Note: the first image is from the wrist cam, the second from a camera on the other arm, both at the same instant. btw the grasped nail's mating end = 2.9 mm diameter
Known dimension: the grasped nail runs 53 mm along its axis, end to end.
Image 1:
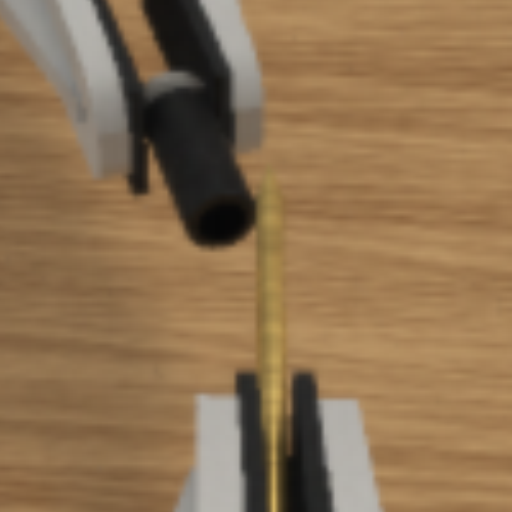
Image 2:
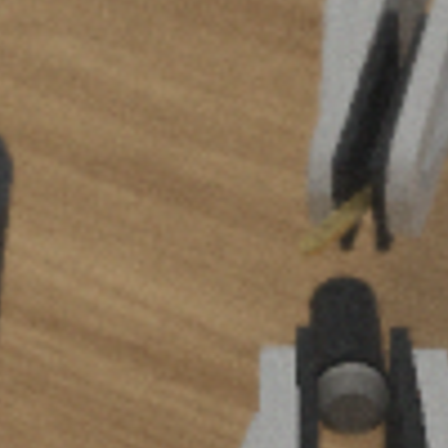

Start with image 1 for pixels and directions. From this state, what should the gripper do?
Tilt the grasped nail's back end 19 degrees right and 8 degrees closer to the camera, pivoting on its leading end. Move the grasped nail 7 mm left and 4 mm farther from the camera. Then push it straight in.
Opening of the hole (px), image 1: [222, 221]
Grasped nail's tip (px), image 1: [269, 166]
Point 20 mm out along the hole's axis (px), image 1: [276, 346]
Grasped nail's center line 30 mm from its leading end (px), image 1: [272, 412]
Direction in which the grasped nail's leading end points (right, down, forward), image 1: [0.00, -0.88, 0.48]
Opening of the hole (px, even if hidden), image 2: [343, 304]
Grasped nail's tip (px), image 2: [301, 253]
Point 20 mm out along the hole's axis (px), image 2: [337, 231]
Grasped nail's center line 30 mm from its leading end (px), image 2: [356, 207]
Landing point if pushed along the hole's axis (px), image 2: [301, 254]
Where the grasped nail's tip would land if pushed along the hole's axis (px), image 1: [268, 165]
